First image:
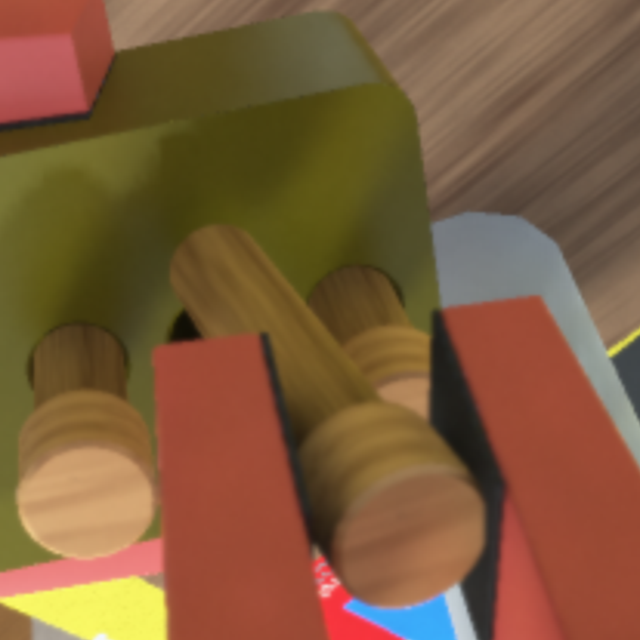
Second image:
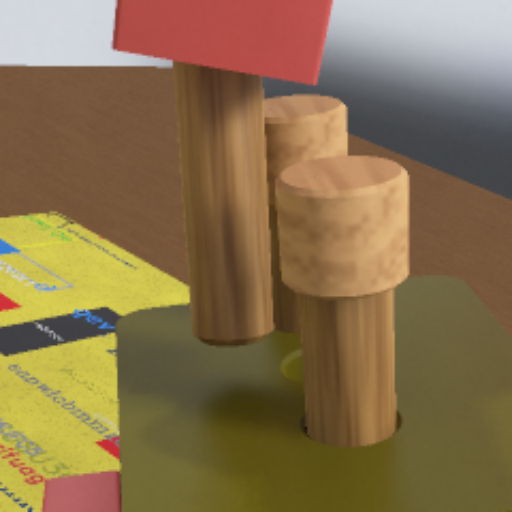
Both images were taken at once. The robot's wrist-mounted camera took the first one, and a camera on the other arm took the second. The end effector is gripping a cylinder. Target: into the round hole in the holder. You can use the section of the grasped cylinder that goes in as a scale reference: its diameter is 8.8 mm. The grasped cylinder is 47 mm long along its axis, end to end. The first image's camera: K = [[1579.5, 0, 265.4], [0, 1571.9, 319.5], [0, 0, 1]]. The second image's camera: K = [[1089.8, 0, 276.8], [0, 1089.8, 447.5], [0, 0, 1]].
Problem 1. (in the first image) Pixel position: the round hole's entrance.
(217, 339)
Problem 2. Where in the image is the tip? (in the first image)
(212, 264)
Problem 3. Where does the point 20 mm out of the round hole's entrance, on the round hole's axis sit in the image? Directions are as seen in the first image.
(242, 440)
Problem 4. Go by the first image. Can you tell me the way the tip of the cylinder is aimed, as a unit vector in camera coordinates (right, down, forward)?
[-0.32, -0.43, 0.85]
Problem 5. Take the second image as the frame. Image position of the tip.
(233, 338)
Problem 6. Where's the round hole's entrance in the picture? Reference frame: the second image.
(325, 363)
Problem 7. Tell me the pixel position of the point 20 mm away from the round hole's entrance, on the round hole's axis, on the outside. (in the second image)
(316, 183)
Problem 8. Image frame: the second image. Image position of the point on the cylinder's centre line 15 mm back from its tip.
(225, 196)
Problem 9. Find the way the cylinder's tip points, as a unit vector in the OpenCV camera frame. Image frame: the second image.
[0.04, 0.94, 0.33]
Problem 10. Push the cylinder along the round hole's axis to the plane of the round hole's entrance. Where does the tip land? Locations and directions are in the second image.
(236, 371)
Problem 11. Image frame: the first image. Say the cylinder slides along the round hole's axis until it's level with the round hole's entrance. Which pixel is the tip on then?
(208, 248)
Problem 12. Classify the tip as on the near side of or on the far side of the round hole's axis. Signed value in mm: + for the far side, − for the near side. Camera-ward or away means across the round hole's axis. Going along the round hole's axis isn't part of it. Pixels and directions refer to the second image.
-0.2
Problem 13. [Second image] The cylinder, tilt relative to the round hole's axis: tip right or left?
left
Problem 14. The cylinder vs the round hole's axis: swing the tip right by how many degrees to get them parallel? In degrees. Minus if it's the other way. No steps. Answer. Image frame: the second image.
2
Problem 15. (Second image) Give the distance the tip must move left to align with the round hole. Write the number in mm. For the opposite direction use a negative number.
-9.8
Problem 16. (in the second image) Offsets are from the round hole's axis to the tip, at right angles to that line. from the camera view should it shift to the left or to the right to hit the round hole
to the right
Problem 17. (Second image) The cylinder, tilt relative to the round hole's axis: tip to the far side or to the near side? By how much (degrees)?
near side, 10°
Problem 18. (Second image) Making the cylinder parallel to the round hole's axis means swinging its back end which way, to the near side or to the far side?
near side
